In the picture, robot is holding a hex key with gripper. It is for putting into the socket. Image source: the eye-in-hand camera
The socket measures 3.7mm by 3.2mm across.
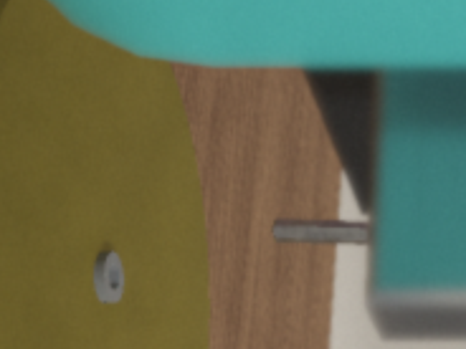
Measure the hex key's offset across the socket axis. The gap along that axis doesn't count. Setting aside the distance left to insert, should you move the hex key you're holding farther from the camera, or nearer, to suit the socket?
Farther
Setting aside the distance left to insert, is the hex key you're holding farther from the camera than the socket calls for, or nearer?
Nearer
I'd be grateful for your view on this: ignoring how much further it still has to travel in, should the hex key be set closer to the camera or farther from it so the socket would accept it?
farther
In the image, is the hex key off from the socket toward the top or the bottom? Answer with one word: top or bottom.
top
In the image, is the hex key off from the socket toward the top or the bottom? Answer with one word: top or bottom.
top
